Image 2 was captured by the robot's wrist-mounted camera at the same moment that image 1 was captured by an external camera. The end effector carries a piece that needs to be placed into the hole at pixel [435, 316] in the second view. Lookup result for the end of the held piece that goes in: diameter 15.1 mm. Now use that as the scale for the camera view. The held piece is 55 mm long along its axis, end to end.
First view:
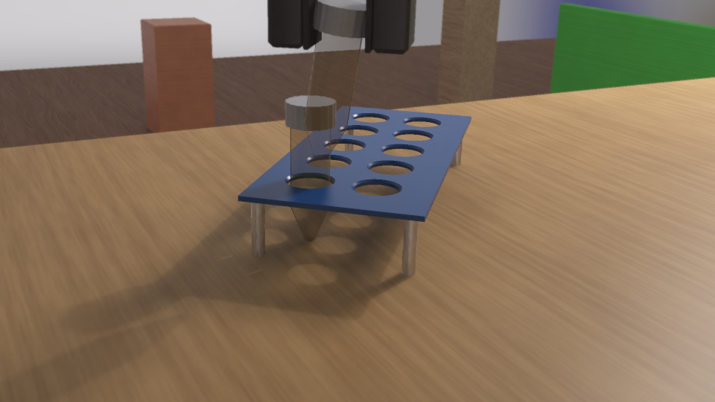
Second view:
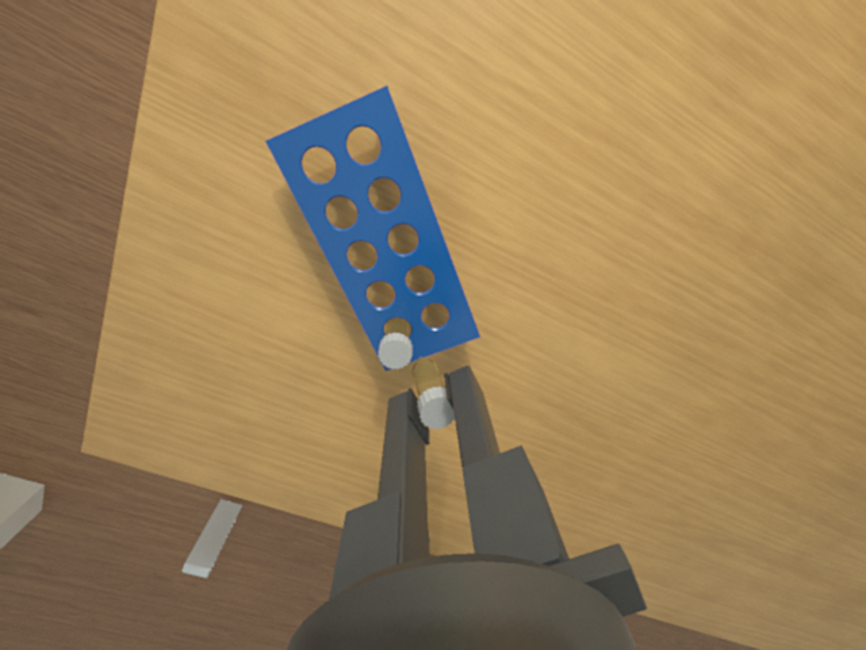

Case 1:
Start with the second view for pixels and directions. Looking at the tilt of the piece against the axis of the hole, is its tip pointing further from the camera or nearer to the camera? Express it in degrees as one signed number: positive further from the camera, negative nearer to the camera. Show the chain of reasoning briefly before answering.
Tip at (421, 359)
50 mm back along its center line: (436, 406)
If it were straight, that would be at (422, 410)
The difference has a component of 1.7 px nearer to the camera
At about 1.62 px/mm, that's 1.7 / 1.62 = 1.0 mm
Its tail end leans asin(1.0 / 50) = 1° that way, so its tip points further from the camera
Final answer: 1
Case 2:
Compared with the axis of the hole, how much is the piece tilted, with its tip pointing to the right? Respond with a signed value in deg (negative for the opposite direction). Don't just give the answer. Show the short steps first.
Tip at (421, 359)
50 mm back along its center line: (436, 406)
If it were straight, that would be at (422, 410)
The difference has a component of 14.8 px to the right
At about 2.0 px/mm, that's 14.8 / 2.0 = 7.4 mm
Its tail end leans asin(7.4 / 50) = 9° that way, so its tip points to the left
Final answer: -9
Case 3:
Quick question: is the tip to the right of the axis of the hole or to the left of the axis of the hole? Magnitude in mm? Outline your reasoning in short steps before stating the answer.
Tip at (421, 359), hole at (435, 316)
Gap along the axis ≈ 14.1 mm
Pushed straight in, it lands at (420, 348)
Its miss has a component of 16.7 px to the left
Scale that way ≈ 1.55 px/mm
Offset = 16.7 / 1.55 = 10.8 mm
Final answer: Left, 10.8 mm
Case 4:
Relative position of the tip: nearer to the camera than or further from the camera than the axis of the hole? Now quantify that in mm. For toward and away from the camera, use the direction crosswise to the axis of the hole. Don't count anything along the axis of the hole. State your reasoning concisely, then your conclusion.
The second view: tip at (421, 359), hole at (435, 316)
The first view: tip at (320, 160), hole at (376, 187)
Let g be the gap along the axis, d the offset away from the second view's camera, and s the offset to the right in the second view
s ≈ -10.8 mm
In the second view it looks 25.4 mm out along the axis: 0.41 g + 0.91 d + 0.05 s = 25.4
In the first view it looks 8.8 mm out along the axis: 0.95 g - 0.28 d - 0.16 s = 8.8
Solving: g = 14.0 mm, d = 22.2 mm
Final answer: Further, 22.2 mm
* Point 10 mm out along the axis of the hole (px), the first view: (377, 161)
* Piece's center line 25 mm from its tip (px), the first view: (330, 92)
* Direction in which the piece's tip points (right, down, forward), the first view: [-0.16, 0.91, 0.39]
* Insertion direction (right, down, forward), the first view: [-0.03, 0.94, 0.34]
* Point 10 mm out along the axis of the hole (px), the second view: (436, 323)
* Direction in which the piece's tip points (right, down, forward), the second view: [-0.19, -0.39, 0.90]
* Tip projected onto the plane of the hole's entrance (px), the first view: (319, 197)
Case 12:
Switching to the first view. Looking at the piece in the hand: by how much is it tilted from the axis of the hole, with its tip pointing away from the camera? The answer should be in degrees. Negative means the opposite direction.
3
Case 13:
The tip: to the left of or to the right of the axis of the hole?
Left
